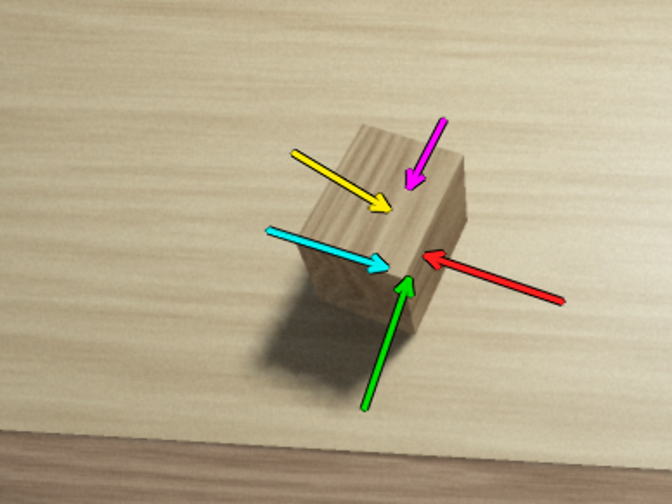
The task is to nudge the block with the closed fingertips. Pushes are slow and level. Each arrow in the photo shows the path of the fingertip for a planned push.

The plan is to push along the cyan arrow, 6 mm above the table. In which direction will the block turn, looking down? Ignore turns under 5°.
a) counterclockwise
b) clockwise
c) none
a
